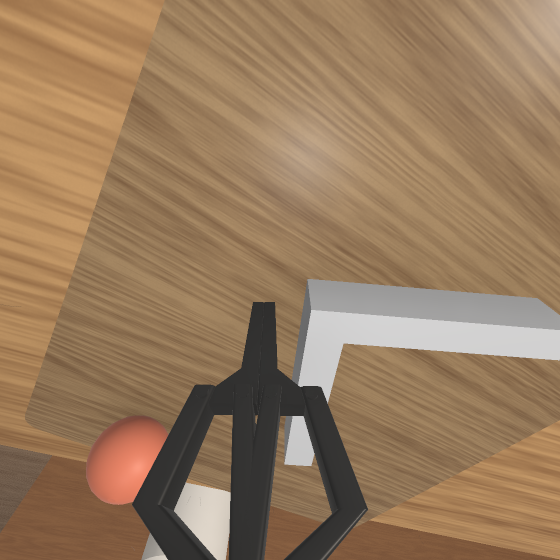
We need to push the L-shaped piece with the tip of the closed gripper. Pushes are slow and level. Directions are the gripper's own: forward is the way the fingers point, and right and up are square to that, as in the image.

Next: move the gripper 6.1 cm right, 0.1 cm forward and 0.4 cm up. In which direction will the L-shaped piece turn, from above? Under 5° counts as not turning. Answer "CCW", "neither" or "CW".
CW
